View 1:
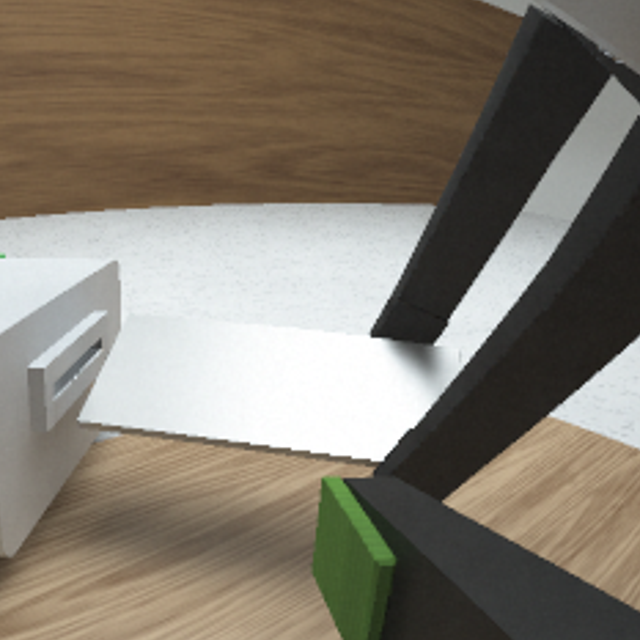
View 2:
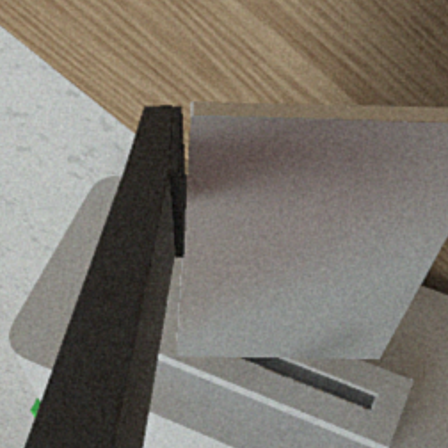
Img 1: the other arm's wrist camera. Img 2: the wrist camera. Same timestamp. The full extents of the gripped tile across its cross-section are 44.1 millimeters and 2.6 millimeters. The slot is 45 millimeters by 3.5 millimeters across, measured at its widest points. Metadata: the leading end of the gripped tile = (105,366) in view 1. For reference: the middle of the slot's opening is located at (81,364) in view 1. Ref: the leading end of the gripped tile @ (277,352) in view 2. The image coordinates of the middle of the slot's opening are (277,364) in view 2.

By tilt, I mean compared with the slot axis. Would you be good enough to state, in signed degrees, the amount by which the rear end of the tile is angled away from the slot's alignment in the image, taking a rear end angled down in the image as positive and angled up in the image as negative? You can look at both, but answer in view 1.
+2°

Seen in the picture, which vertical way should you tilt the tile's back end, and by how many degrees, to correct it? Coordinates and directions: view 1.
Up, 2°

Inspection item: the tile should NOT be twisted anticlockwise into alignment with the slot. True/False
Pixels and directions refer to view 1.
True

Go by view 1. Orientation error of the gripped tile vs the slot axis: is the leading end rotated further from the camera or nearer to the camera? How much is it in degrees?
further, 5°

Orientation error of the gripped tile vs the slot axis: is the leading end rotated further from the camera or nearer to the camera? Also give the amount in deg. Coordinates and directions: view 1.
further, 5°
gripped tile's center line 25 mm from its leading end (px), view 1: (195,375)
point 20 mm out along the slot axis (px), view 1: (153,369)
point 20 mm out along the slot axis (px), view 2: (278,327)
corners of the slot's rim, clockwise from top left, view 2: (189,321), (376,395), (370,409), (182,334)
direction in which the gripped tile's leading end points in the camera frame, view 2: [-0.04, 0.49, 0.87]
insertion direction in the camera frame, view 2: [0.05, 0.51, 0.86]
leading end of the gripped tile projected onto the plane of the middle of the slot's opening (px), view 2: (277,363)
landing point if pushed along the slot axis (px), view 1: (81,365)

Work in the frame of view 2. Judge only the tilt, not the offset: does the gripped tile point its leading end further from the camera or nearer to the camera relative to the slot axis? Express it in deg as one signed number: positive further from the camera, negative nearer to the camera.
1
